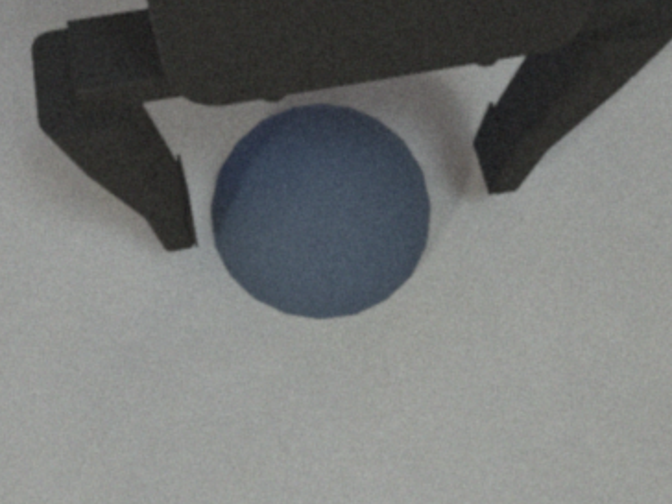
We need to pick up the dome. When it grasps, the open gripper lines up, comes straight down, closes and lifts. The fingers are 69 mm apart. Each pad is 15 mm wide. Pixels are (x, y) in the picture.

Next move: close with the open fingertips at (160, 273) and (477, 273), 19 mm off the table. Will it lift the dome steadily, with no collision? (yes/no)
no
